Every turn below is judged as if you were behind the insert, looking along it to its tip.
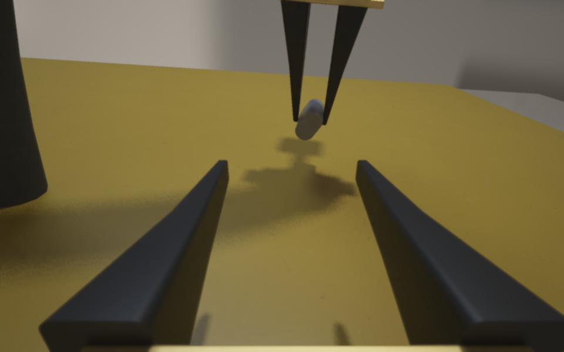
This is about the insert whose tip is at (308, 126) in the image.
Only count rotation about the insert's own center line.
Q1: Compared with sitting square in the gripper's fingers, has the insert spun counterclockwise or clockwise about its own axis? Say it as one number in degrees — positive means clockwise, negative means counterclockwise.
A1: -30.5
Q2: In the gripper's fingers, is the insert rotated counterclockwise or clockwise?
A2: Counterclockwise
